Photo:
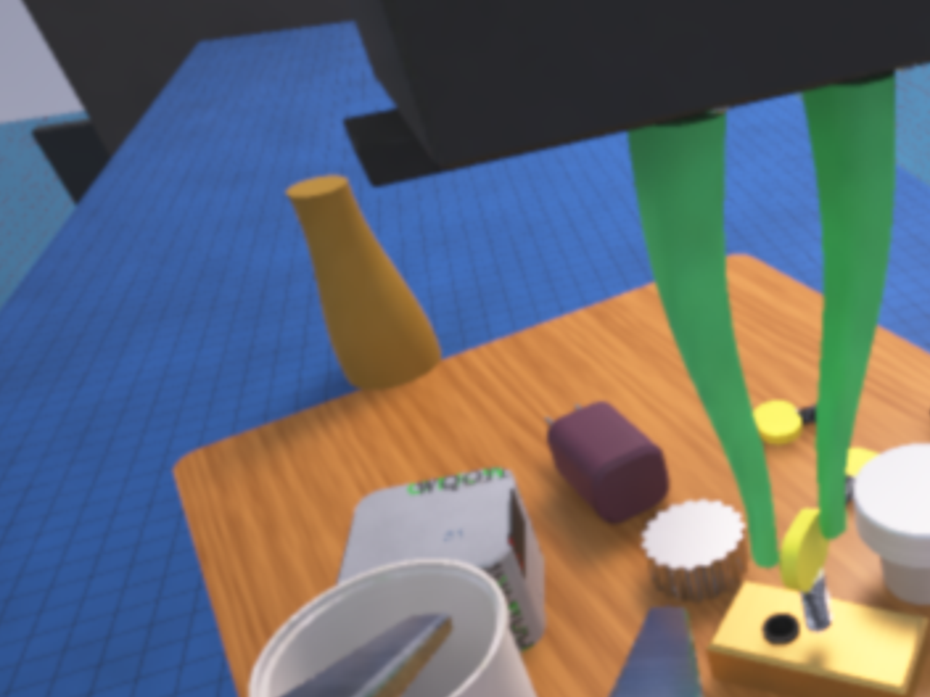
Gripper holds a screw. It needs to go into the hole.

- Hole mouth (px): [780, 626]
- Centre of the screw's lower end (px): [819, 624]
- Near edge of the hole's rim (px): [781, 637]
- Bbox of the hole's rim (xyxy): [766, 615, 795, 637]
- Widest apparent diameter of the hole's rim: 30 px
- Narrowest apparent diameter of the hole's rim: 22 px
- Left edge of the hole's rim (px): [766, 628]
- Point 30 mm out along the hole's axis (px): [769, 552]
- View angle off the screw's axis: 48 degrees
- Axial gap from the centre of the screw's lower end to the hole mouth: 0.5 cm
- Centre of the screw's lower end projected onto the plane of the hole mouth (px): [820, 635]

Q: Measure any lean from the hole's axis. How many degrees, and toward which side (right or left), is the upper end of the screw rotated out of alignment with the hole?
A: 3° to the left

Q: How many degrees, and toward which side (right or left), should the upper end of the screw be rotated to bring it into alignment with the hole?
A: 3° to the right

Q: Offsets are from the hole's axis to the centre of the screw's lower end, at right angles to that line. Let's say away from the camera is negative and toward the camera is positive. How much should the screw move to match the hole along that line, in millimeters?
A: -6 mm

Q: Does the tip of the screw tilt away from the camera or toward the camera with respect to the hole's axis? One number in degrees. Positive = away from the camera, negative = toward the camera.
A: -6

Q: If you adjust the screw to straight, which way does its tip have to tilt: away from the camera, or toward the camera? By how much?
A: Away from the camera, 6 degrees
